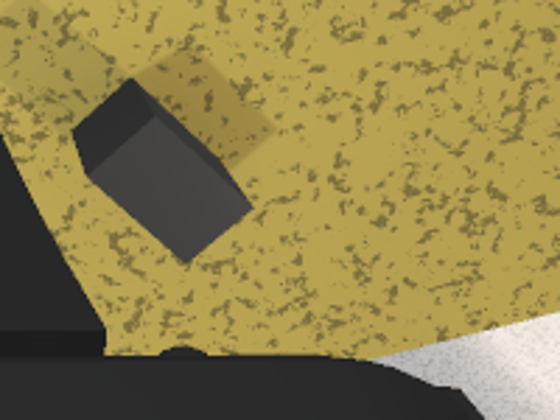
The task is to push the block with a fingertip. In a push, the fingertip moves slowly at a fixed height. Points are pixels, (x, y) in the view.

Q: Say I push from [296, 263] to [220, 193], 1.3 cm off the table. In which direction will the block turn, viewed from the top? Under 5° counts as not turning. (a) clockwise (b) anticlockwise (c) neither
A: b
